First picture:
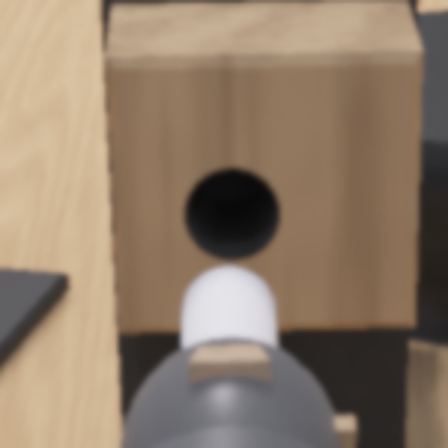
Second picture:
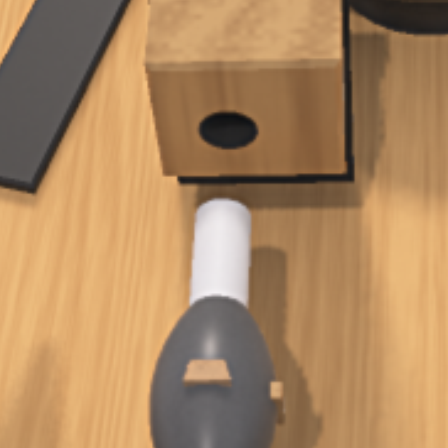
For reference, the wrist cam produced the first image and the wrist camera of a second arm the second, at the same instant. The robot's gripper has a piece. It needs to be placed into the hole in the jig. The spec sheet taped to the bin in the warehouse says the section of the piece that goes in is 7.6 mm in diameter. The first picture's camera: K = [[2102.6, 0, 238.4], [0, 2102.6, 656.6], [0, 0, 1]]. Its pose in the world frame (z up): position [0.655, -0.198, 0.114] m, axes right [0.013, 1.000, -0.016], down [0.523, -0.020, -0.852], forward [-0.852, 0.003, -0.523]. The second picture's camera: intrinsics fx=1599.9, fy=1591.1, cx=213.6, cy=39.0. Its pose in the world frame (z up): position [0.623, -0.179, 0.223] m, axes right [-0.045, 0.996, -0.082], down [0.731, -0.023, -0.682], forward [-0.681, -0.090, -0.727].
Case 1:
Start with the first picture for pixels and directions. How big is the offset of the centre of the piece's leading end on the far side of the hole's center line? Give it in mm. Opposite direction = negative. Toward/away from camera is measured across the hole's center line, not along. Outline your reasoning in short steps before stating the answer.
The first picture: tip at x=228, y=309, hole at x=232, y=214
The second picture: tip at x=223, y=215, hole at x=228, y=130
Let g be the gap along the axis, d the offset away from the first picture's camera, and s the offset to the right in the first picture
s ≈ -0.5 mm
In the first picture it looks 7.7 mm out along the axis: 0.34 g + 0.94 d = 7.7
In the second picture it looks 11.7 mm out along the axis: 0.77 g + 0.63 d - 0.07 s = 11.7
Solving: g = 12.0 mm, d = 3.9 mm
Answer: 3.9
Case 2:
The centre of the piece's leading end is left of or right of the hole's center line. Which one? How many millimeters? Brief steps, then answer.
Tip at x=228, y=309, hole at x=232, y=214
Gap along the axis ≈ 12.0 mm
Pushed straight in, it lands at x=227, y=257
Its miss has a component of 5.9 px left
Scale that way ≈ 11.47 px/mm
Offset = 5.9 / 11.47 = 0.5 mm
Answer: 0.5 mm left
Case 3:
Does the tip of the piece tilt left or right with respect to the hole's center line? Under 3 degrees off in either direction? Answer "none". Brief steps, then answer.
Tip at x=228, y=309
20 mm back along its center line: x=230, y=412
If it were straight, that would be at x=231, y=411
The difference has a component of 0.4 px left
At about 13.38 px/mm, that's 0.4 / 13.38 = 0.0 mm
Its tail end leans asin(0.0 / 20) = 0° that way
Answer: none
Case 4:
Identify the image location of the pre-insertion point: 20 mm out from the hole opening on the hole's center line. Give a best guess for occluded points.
x=234, y=302
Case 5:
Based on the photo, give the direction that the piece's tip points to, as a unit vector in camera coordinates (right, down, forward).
[-0.01, -0.52, 0.85]
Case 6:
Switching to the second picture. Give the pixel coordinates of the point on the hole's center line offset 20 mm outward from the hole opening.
x=222, y=246
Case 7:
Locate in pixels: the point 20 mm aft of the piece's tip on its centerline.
x=216, y=339
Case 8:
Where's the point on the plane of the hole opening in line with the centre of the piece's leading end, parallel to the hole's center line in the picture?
x=226, y=147
